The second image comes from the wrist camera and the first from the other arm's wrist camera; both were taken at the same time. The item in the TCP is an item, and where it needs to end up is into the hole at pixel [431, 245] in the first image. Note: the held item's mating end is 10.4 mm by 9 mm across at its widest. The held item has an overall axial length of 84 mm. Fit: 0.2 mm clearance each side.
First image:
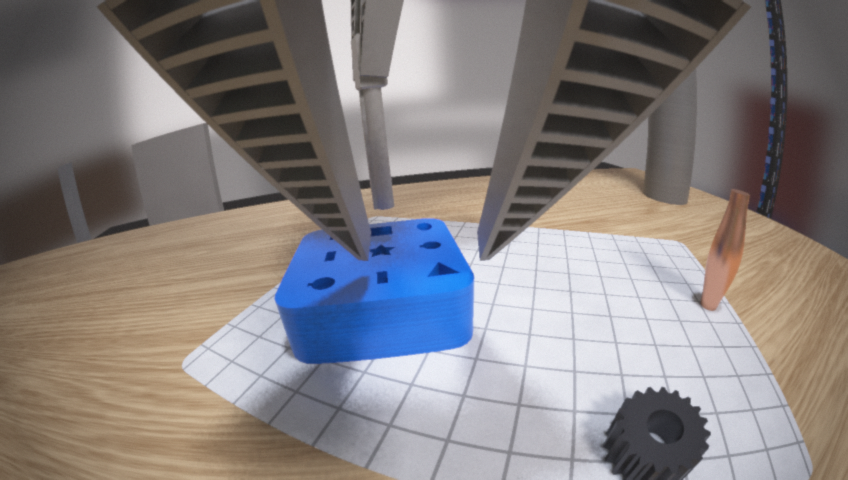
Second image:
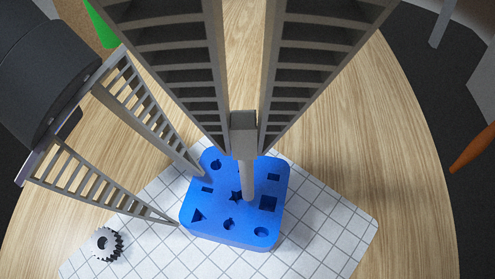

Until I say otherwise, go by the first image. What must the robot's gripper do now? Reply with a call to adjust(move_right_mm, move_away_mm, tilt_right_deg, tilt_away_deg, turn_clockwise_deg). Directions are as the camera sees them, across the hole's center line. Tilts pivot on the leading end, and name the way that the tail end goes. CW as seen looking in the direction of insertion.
adjust(21.3, -9.7, 2, 1, 14)
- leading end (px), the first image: x=385, y=206
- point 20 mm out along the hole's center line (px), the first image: x=429, y=206
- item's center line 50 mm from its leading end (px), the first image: x=373, y=106
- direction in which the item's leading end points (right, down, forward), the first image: [0.08, 0.90, 0.42]
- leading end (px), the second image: x=248, y=195
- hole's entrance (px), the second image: x=229, y=224
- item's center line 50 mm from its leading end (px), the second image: x=245, y=159
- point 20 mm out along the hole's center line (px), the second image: x=226, y=217
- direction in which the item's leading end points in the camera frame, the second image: [0.04, 0.61, 0.79]
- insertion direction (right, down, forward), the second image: [0.03, 0.59, 0.81]
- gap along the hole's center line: 18.6 mm
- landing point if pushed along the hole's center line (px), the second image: x=248, y=204
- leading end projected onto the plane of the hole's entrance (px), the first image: x=389, y=240
